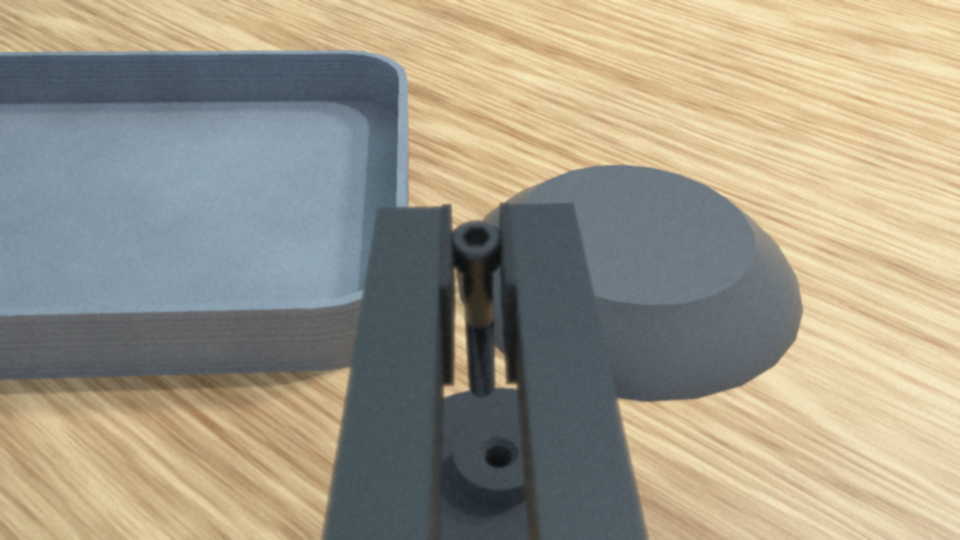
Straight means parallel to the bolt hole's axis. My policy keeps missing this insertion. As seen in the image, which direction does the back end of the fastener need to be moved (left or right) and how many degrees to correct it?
Right, 2 degrees
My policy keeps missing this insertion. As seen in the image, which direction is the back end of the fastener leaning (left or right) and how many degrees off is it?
Left, 2 degrees
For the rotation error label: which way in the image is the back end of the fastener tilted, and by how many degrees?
Left, 2°
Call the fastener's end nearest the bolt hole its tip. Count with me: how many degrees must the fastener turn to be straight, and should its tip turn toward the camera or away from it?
11 degrees, toward the camera.
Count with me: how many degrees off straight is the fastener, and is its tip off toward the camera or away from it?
11 degrees, away from the camera.
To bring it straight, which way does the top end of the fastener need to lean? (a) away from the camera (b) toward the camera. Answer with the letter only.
a
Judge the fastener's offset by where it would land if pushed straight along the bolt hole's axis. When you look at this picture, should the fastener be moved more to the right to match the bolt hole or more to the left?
right
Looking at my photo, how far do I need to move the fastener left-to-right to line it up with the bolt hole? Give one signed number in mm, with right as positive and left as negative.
+2.9 mm
